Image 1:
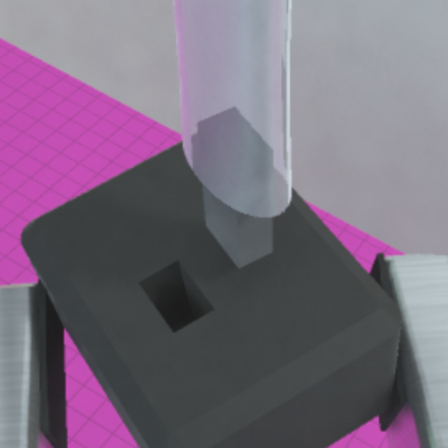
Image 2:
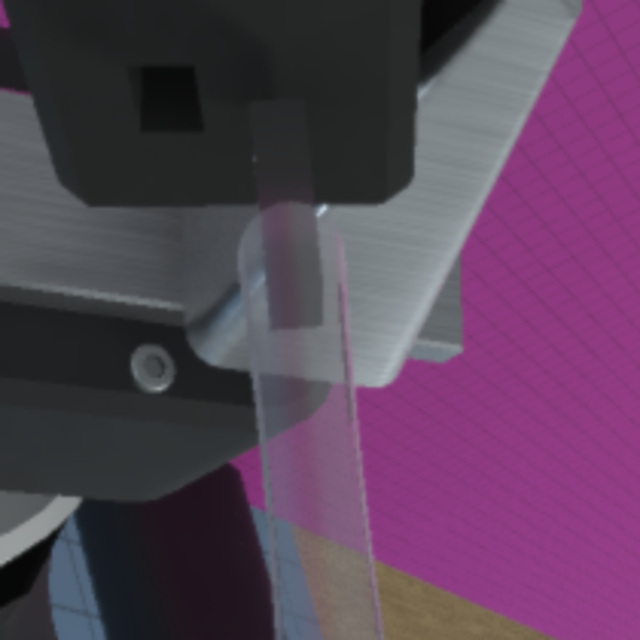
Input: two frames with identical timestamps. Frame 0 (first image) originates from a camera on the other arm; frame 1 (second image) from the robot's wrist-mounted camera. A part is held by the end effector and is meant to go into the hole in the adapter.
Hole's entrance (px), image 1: (175, 295)
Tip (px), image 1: (238, 240)
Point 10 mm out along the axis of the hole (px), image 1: (157, 230)
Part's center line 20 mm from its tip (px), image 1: (231, 67)
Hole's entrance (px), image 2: (166, 99)
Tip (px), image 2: (277, 128)
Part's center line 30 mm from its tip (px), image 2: (320, 544)
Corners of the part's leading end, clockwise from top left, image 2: (248, 100), (303, 96), (305, 154), (253, 158)
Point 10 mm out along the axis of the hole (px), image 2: (165, 233)
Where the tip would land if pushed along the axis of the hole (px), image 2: (277, 96)
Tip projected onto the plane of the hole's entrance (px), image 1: (241, 255)

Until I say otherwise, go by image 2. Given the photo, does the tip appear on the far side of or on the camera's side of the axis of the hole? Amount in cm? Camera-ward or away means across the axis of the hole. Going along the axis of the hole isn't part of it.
Camera's side, 0.10 cm

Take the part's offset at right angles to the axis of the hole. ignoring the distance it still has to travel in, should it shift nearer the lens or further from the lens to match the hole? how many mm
further from the lens, 1.0 mm

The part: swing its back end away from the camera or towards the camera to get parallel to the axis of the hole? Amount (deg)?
Away, 1 degree

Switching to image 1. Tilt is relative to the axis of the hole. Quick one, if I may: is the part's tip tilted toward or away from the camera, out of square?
Toward

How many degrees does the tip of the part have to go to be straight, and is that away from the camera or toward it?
2°, away from the camera
